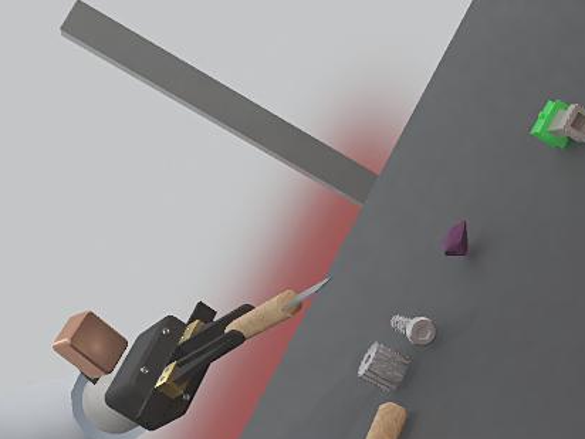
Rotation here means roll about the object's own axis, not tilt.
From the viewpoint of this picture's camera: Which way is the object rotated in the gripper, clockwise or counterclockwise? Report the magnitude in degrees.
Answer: clockwise, 18.6°
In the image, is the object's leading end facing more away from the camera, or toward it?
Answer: toward
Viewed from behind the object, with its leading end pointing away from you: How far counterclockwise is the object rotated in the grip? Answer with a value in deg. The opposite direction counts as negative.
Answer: 18.6
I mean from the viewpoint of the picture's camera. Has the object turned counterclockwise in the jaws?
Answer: no
